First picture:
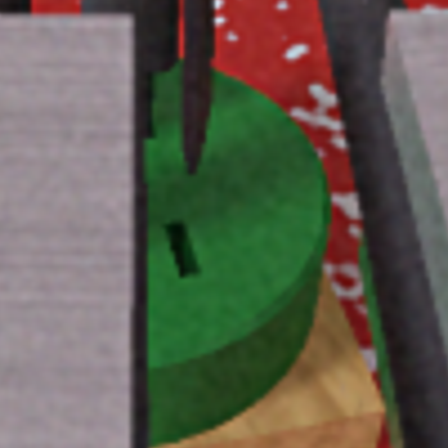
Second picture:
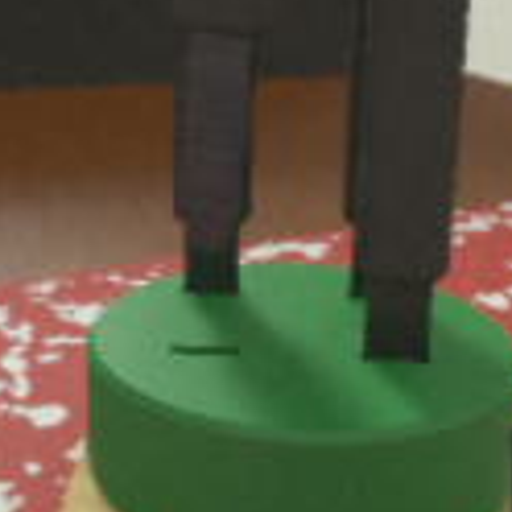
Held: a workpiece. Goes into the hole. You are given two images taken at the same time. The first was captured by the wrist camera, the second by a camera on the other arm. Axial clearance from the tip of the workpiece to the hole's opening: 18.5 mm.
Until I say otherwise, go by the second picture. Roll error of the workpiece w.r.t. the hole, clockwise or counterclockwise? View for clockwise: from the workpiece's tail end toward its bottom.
Clockwise
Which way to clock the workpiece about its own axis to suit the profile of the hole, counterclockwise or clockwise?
Counterclockwise
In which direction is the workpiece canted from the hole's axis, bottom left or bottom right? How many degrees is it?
Left, 3°
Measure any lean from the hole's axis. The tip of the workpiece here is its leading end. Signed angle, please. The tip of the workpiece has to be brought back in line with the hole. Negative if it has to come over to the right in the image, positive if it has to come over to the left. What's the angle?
-3°
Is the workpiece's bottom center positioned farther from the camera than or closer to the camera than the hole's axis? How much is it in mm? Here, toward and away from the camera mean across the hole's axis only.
Closer, 1.4 mm
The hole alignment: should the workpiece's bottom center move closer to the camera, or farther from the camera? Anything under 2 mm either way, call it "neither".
neither
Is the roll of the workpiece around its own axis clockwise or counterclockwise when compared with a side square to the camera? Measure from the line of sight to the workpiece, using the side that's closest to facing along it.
Clockwise
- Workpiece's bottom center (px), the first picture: (195, 162)
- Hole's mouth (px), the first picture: (182, 248)
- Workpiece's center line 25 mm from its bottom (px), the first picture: (199, 25)
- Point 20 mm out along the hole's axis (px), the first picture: (187, 158)
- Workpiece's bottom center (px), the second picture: (206, 248)
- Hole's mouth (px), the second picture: (204, 350)
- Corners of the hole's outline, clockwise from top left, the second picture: (170, 345), (239, 347), (239, 356), (169, 353)
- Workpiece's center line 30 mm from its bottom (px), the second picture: (221, 64)
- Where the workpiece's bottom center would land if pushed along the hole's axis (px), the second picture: (205, 354)
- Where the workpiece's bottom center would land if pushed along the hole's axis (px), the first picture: (190, 246)
